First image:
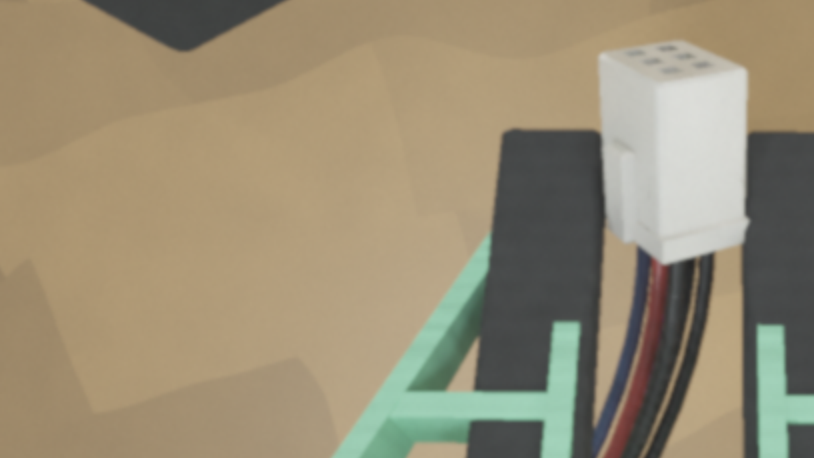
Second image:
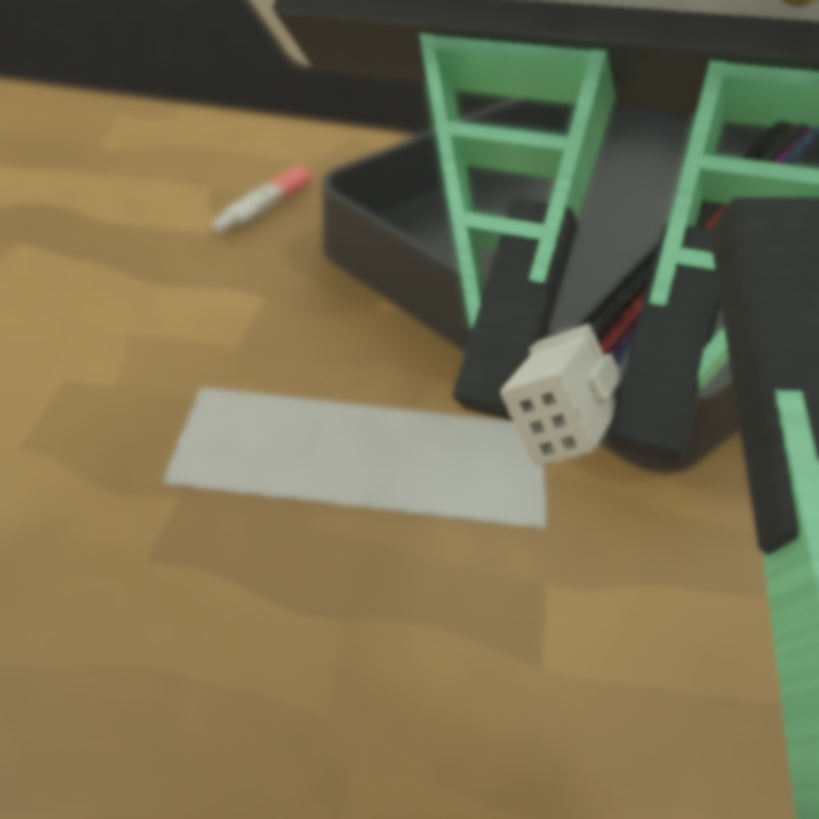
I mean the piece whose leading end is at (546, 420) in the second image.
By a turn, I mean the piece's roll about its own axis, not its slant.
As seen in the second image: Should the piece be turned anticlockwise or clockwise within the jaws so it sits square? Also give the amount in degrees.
Clockwise, 31 degrees
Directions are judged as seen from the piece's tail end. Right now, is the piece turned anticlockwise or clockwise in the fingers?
Clockwise
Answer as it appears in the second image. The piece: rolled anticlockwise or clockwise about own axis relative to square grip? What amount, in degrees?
Anticlockwise, 31 degrees
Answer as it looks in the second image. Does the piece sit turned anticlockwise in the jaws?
Yes
